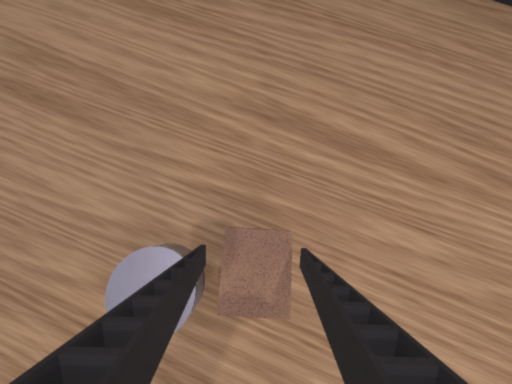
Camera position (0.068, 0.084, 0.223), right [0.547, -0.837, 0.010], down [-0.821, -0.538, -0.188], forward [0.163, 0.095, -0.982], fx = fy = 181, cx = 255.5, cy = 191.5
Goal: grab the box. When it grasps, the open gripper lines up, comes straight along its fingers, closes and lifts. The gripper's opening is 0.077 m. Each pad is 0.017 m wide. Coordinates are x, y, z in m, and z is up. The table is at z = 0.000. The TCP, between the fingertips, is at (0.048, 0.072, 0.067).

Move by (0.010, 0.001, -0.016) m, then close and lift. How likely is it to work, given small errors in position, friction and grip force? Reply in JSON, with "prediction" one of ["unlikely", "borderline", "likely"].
{"prediction": "borderline"}
